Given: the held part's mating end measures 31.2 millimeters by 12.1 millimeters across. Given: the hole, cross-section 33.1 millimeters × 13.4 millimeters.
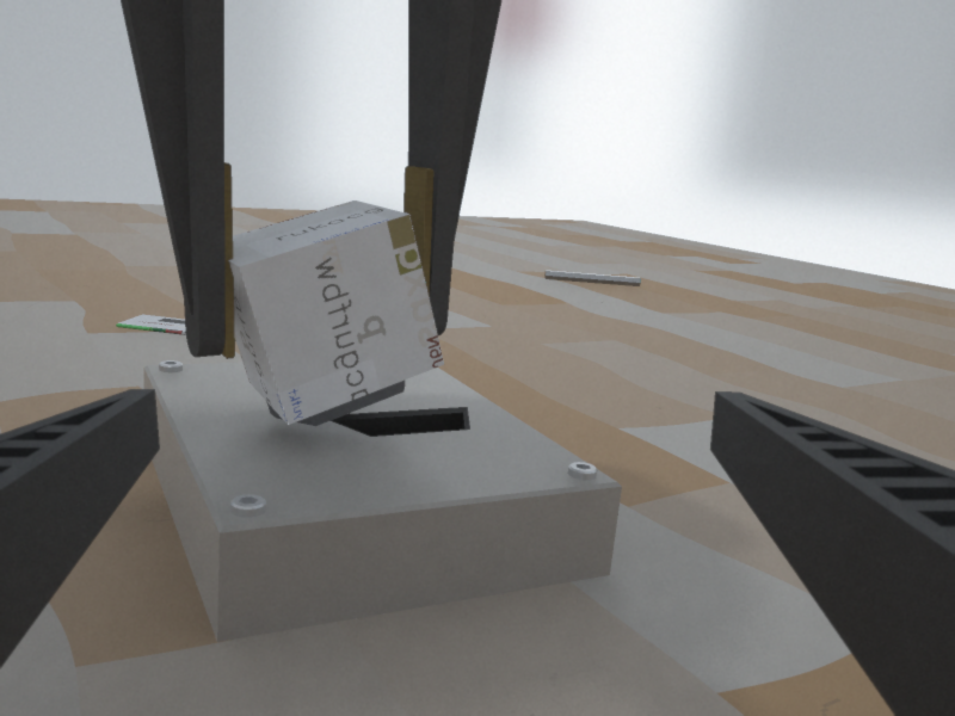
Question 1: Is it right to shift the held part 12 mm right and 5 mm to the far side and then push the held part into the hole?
Not yet. Swing the held part's top 17.0° right and 6.8° to the far side, pivoting on its leading end. Then make that move, and slide it straight in.

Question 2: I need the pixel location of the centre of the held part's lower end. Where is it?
(351, 400)

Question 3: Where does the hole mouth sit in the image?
(408, 421)

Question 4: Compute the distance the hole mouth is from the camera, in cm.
19.1 cm

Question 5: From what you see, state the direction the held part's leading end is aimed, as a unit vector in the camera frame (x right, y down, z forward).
[0.20, 0.91, 0.37]

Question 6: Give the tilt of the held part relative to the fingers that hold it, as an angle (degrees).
16.2

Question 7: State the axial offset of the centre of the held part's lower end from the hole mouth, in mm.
6

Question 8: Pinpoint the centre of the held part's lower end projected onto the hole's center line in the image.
(410, 397)

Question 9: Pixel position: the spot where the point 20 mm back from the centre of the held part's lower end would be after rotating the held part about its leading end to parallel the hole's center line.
(356, 306)

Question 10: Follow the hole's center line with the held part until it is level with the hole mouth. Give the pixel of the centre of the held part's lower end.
(349, 426)
